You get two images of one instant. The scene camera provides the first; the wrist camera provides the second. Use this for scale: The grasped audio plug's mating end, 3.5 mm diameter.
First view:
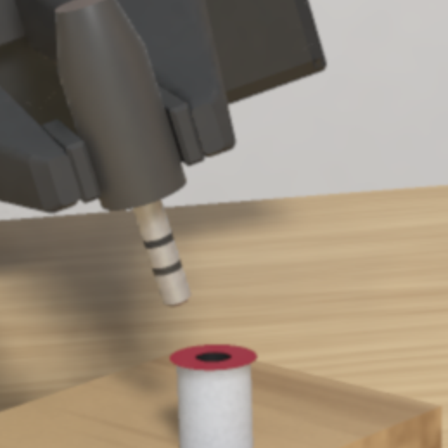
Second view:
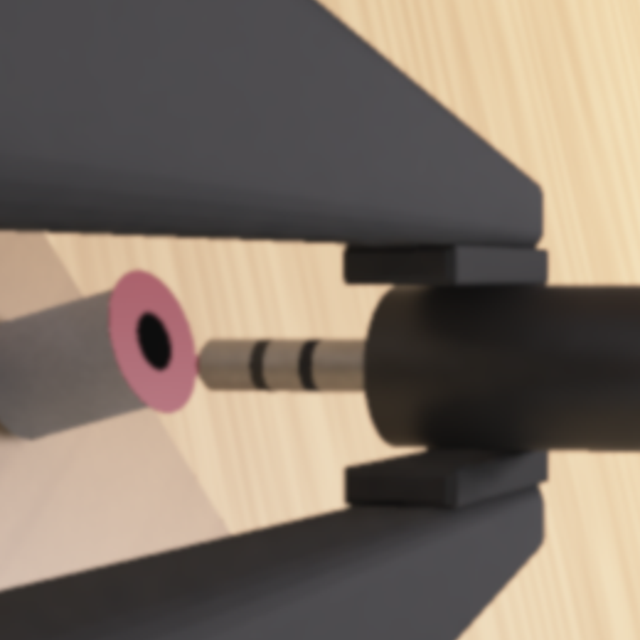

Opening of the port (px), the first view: [213, 357]
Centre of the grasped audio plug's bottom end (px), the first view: [178, 302]
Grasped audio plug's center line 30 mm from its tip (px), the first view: [103, 65]
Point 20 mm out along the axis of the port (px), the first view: [207, 190]
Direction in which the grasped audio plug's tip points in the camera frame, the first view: [0.31, 0.92, 0.23]
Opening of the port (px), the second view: [153, 341]
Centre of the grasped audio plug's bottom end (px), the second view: [206, 364]
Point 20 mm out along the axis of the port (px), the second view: [411, 266]
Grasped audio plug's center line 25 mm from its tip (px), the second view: [560, 367]
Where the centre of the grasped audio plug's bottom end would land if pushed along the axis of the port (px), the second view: [130, 386]
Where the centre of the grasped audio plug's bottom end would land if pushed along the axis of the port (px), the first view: [180, 350]

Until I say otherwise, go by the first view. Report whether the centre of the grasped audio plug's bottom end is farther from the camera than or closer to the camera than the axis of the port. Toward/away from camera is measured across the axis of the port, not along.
Farther

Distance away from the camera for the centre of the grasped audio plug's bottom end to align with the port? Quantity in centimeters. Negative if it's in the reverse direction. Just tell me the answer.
-0.3

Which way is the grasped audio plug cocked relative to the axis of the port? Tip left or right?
Right

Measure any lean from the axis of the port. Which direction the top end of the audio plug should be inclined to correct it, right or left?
It should be inclined to the right.

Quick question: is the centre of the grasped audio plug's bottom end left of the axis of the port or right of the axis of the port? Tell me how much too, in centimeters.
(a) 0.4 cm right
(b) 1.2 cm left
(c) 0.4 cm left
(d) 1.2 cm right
c

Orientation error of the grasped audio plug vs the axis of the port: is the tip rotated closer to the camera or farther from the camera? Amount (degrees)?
Farther, 3 deg

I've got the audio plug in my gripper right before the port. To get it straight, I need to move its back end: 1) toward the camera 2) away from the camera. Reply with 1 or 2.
2
